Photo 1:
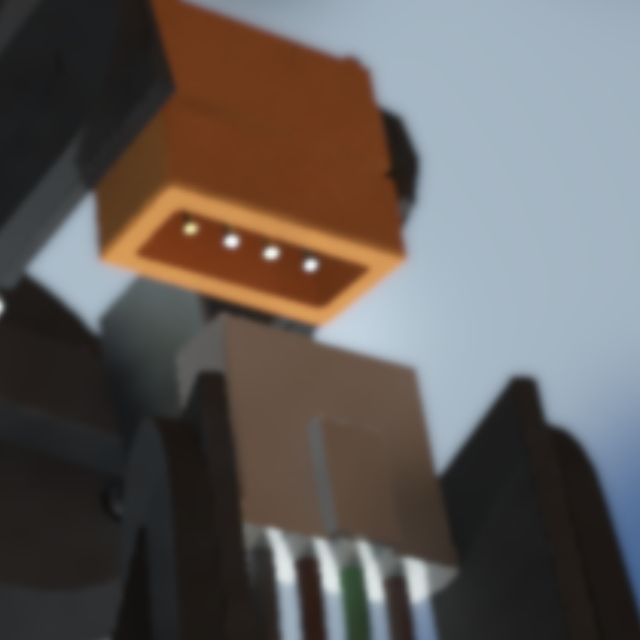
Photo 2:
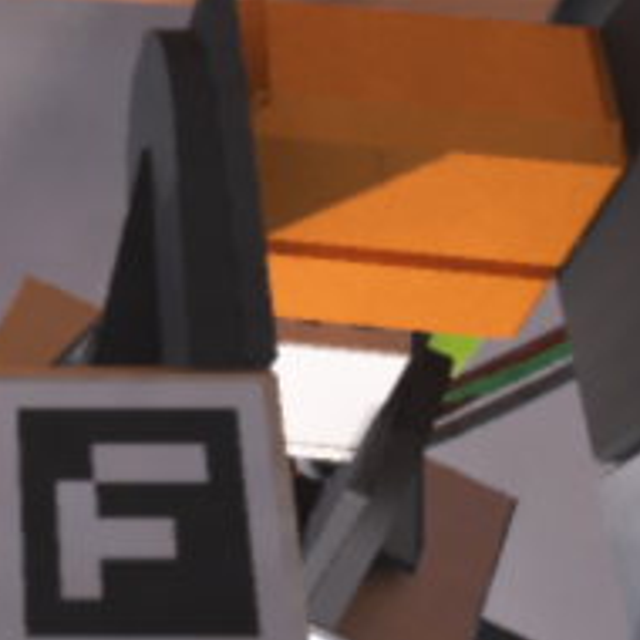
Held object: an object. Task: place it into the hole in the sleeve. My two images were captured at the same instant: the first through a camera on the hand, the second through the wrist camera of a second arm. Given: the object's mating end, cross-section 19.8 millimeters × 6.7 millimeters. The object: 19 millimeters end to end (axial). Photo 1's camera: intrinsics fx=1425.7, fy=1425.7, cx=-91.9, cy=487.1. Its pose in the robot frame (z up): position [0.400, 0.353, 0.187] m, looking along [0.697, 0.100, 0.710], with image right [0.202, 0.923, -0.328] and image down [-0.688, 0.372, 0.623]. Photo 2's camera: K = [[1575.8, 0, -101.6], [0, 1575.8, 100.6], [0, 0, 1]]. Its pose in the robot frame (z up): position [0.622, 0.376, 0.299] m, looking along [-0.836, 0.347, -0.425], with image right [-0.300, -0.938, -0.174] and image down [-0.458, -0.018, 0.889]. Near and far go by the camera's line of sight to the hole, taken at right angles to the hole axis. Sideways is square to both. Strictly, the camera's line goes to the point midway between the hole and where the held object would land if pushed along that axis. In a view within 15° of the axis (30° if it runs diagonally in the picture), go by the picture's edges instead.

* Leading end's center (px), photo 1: (297, 359)
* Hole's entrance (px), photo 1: (253, 261)
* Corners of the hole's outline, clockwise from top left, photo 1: (177, 206), (374, 267), (322, 310), (131, 255)
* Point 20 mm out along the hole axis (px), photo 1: (280, 463)
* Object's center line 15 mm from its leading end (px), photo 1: (322, 521)
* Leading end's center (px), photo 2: (288, 309)
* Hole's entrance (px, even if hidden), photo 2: (342, 259)
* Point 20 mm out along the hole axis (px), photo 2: (286, 383)
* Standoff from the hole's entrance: 10.6 mm
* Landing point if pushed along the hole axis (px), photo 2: (317, 239)
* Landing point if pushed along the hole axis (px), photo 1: (281, 255)

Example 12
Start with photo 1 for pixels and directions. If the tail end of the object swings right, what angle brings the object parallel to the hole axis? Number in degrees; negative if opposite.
0

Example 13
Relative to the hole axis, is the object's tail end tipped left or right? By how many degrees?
0 deg

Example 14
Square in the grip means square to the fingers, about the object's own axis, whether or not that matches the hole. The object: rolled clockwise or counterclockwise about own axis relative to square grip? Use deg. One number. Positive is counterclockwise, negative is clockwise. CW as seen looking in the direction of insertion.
-22
